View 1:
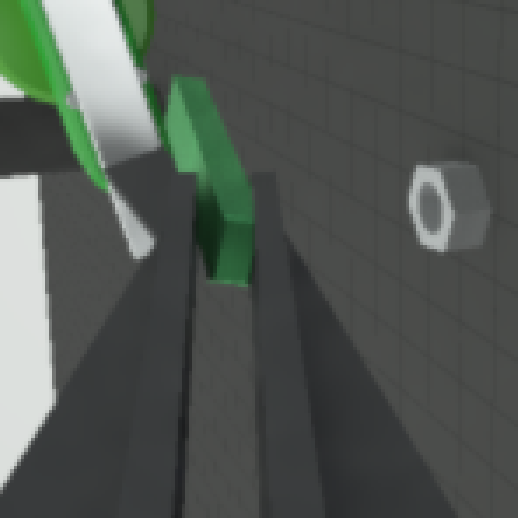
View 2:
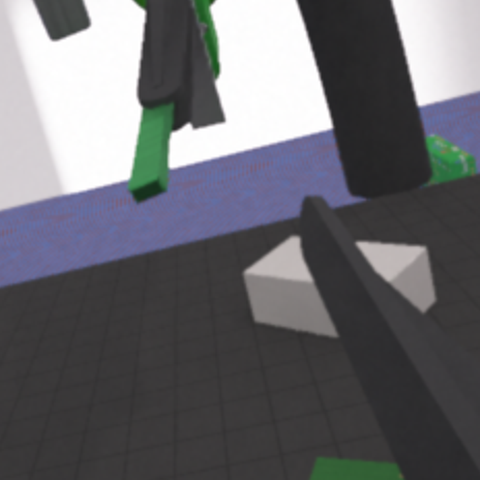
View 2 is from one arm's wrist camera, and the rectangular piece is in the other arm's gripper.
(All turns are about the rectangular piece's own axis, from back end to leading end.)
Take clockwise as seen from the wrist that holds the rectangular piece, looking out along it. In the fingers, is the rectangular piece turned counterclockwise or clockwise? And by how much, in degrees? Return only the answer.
10° clockwise

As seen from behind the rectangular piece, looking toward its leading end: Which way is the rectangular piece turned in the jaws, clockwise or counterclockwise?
Clockwise

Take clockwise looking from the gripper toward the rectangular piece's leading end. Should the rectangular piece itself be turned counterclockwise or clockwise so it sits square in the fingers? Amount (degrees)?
10° counterclockwise

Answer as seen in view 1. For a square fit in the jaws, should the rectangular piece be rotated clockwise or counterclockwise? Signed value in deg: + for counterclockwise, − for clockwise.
10
